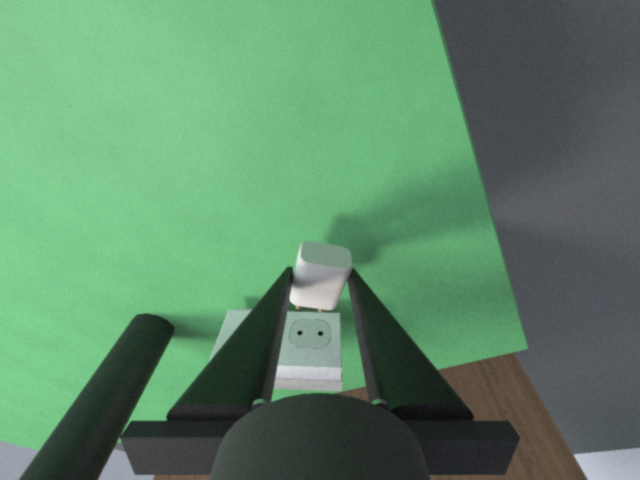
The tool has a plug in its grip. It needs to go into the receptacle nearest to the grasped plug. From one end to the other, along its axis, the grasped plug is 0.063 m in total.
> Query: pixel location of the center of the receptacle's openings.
(310, 333)

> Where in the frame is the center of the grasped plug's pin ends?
(309, 308)

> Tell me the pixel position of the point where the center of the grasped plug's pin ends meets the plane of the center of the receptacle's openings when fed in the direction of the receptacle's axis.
(310, 333)

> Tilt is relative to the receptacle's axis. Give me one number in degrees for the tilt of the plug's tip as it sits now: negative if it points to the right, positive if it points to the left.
+12°

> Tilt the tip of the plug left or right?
Right

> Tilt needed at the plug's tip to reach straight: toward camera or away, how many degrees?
Toward, 2°

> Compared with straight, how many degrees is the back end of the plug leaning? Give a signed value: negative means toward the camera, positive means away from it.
-2°

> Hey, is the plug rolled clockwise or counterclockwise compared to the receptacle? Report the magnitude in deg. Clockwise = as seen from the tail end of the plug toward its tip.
counterclockwise, 2 deg
